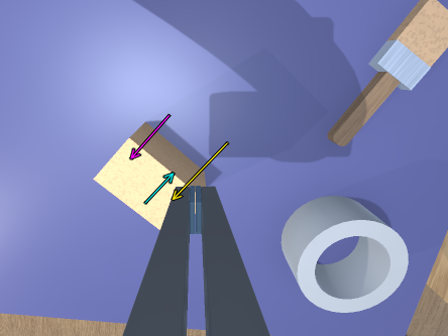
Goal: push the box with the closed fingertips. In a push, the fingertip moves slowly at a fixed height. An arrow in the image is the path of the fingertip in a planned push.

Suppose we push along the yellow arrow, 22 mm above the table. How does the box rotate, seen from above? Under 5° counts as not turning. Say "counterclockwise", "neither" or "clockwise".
clockwise
